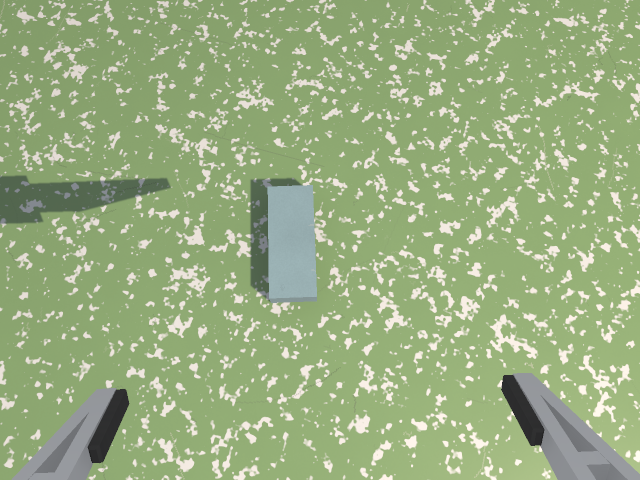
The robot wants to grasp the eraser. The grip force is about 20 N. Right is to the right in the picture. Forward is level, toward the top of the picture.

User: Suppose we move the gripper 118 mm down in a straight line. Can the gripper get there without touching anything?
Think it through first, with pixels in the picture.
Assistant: Path of the gripper's tip: (316, 388) to (316, 391)
Height above the table: 144 mm to 26 mm
Nothing is in the way.
Answer: Yes.
